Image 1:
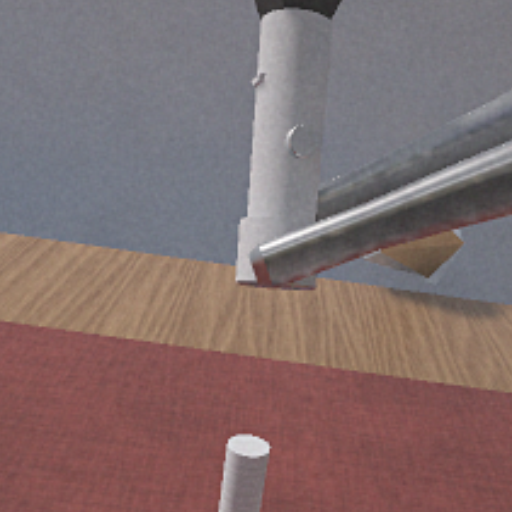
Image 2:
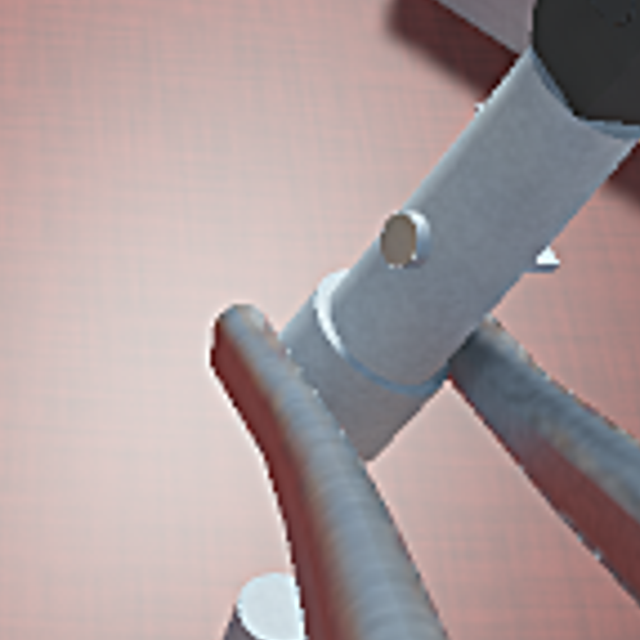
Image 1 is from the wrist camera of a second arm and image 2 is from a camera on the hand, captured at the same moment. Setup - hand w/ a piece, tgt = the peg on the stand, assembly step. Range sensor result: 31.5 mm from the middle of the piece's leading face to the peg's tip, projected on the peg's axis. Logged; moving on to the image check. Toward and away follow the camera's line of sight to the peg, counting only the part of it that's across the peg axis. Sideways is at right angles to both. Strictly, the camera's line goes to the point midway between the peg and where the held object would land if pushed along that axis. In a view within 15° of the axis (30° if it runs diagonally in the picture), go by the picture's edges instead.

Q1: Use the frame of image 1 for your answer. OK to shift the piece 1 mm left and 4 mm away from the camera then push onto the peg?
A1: No. Swing the piece's tail end 3.9 degrees right and 20.2 degrees towards the camera, pivoting on its leading end. Then make that move, and guide it straight on.
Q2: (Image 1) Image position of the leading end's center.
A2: [275, 286]
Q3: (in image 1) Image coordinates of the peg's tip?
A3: [248, 445]
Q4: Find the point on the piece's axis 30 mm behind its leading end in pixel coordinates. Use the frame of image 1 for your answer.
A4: [292, 78]
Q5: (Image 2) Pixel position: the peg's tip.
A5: [280, 609]
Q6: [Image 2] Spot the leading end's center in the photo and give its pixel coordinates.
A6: [318, 405]
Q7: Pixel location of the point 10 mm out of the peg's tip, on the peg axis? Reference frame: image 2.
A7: [305, 549]
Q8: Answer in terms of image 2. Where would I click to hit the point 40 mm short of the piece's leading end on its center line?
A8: [611, 58]
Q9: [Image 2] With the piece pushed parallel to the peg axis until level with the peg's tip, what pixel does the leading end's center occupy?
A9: [237, 612]
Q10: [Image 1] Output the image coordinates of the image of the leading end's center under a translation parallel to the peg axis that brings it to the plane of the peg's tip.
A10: [250, 456]
